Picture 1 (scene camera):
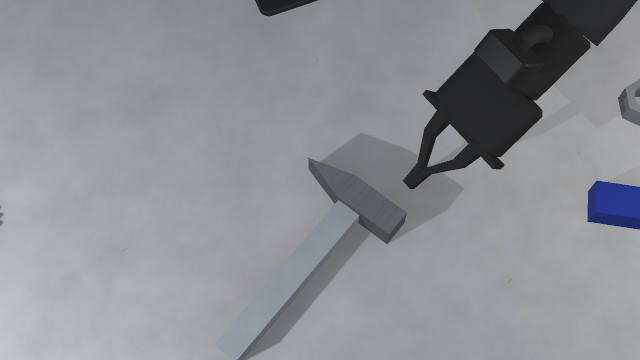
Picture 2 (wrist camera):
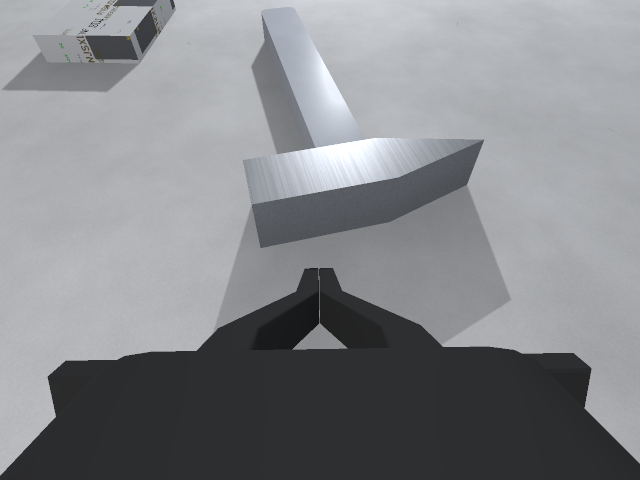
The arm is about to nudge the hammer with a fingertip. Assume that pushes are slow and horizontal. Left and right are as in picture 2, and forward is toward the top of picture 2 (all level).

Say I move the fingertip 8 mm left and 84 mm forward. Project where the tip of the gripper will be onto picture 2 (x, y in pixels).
(303, 140)

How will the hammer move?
It slides, and turns clockwise by about 50° (seen from above).

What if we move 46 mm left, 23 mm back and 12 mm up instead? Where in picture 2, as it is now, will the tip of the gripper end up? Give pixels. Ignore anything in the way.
(166, 326)

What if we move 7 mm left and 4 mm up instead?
(299, 276)
